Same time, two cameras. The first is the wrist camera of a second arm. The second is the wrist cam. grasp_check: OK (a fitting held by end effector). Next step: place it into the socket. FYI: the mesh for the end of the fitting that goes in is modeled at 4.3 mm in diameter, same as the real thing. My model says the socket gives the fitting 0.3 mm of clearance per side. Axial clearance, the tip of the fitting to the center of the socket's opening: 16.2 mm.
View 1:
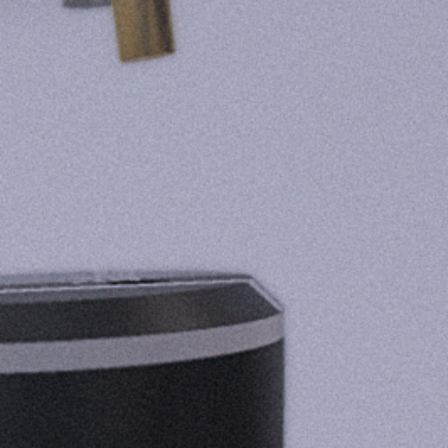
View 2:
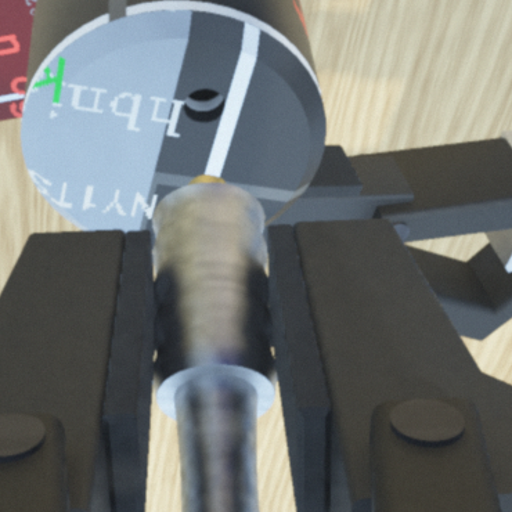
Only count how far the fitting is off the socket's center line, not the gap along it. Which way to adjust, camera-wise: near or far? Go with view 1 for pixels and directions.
Near.

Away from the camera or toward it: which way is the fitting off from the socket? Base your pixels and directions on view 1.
away

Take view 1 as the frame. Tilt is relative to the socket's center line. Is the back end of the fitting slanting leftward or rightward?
It slants leftward.

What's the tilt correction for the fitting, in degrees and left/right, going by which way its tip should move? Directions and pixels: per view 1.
6.2° left

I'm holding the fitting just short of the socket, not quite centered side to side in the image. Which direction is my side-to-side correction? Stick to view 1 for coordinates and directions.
Leftward.

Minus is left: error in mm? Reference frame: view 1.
1.1 mm
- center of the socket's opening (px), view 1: (138, 282)
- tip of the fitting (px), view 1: (148, 58)
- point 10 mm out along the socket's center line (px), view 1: (135, 145)
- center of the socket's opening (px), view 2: (204, 106)
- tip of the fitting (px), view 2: (207, 187)
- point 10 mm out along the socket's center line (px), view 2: (209, 160)
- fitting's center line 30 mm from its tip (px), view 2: (217, 438)
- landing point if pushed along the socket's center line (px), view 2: (199, 97)
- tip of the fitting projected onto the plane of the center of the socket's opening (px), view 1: (152, 280)
